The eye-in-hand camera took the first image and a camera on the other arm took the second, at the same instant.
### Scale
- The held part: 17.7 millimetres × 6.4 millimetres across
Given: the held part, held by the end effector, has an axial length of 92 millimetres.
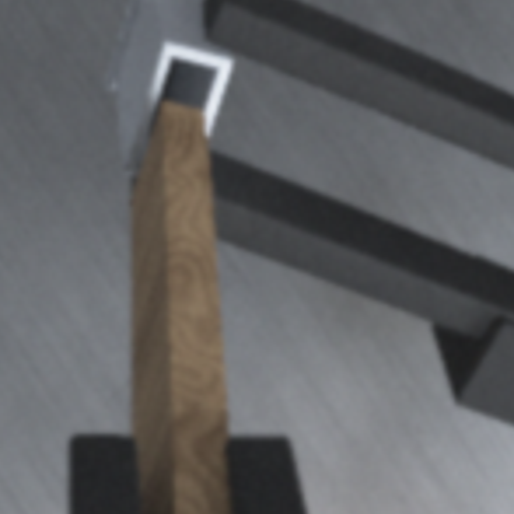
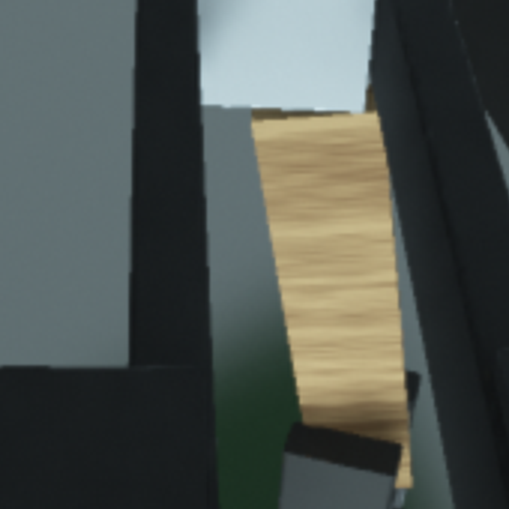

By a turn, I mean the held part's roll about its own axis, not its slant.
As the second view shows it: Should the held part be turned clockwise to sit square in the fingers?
yes
